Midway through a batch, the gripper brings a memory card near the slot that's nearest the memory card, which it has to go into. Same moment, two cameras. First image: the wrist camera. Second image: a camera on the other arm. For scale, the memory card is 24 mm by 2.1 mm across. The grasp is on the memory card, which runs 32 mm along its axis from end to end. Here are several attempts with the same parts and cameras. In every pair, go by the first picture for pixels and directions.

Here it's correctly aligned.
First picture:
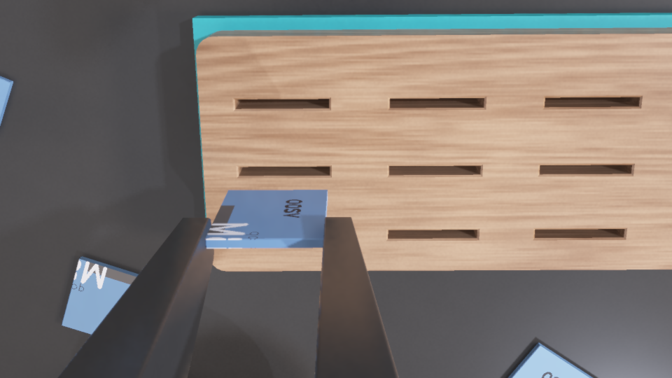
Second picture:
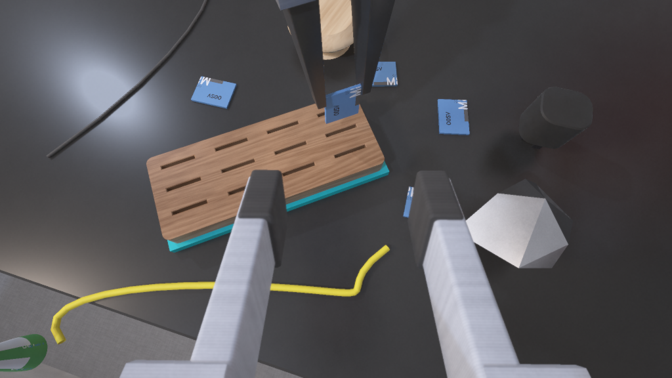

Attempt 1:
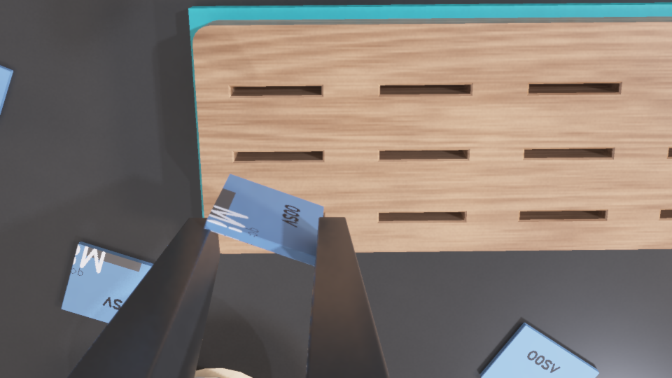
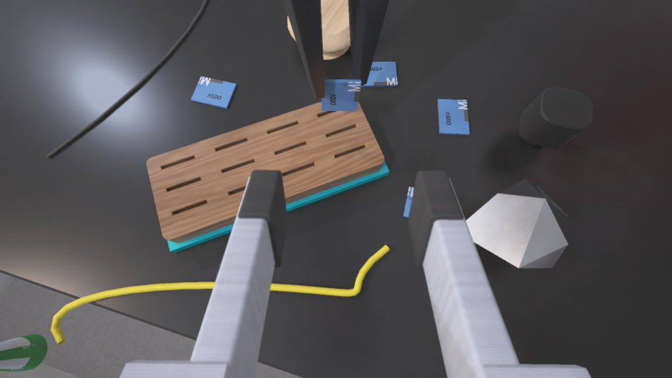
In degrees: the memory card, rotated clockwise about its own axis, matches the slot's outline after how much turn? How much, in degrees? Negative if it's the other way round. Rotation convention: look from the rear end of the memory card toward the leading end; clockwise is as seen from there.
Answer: -21
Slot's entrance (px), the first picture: (278, 156)
